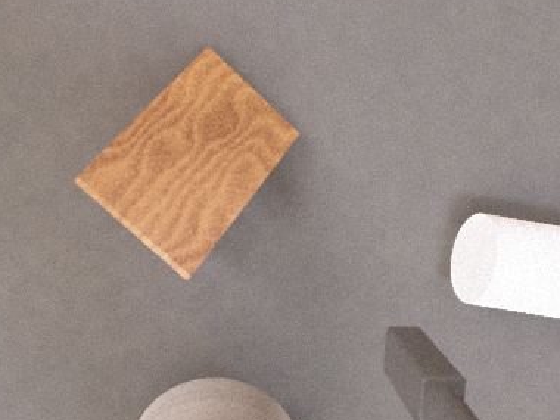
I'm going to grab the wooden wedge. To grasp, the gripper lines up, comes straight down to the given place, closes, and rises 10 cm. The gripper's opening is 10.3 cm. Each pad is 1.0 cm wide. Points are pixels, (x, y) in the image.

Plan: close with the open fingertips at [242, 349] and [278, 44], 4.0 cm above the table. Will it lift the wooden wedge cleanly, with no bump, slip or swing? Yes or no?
No
